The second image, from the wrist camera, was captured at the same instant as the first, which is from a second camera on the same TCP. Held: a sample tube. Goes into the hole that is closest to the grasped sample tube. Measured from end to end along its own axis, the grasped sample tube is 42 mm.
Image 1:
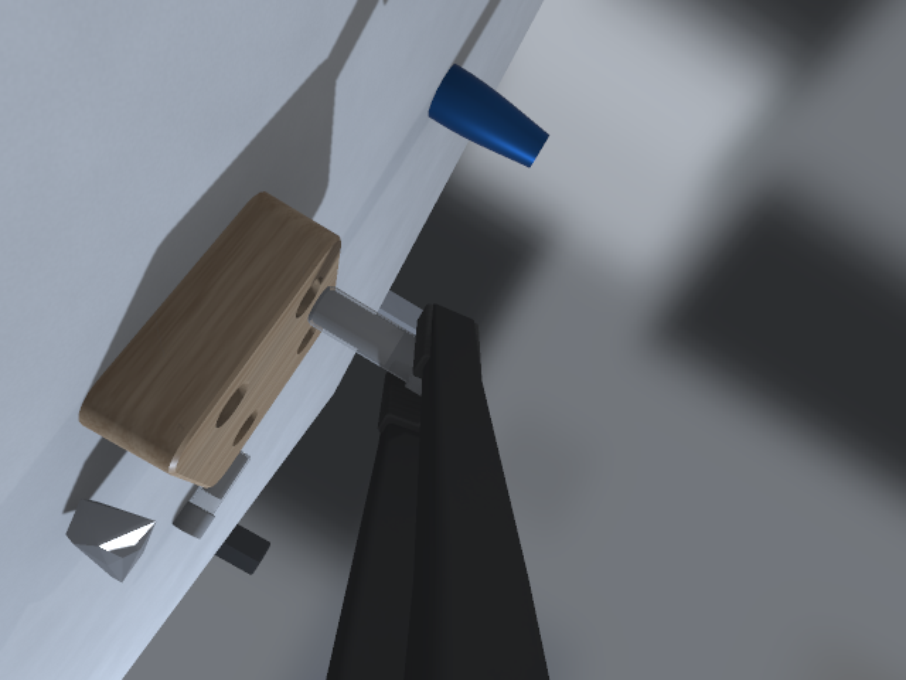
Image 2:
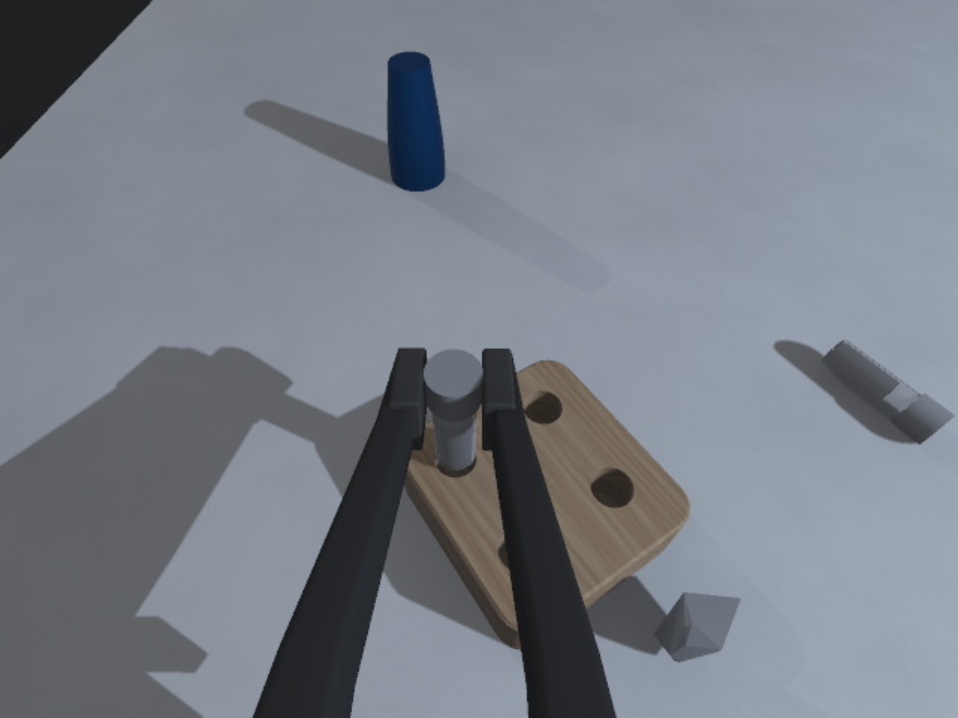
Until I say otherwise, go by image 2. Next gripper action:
It's lined up and straight, so push it straight in.
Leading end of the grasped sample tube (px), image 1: (319, 303)
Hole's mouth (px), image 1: (309, 297)
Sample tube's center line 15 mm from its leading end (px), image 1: (367, 332)
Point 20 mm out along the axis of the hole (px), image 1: (374, 336)
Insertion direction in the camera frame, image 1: [-0.86, -0.51, -0.05]
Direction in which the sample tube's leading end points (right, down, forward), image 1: [-0.85, -0.52, -0.06]
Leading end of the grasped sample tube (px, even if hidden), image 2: (455, 453)
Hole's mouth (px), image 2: (455, 458)
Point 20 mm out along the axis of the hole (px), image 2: (454, 424)
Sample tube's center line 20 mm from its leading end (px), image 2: (454, 419)
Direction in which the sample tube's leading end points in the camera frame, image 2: [-0.01, 0.60, 0.80]
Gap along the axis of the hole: 3.0 mm
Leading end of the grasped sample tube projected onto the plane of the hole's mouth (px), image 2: (455, 458)
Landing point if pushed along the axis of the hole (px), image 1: (309, 297)
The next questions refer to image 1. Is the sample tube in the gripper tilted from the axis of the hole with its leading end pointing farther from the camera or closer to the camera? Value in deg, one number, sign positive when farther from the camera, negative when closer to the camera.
0
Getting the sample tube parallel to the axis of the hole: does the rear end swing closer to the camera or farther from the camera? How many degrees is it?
0°
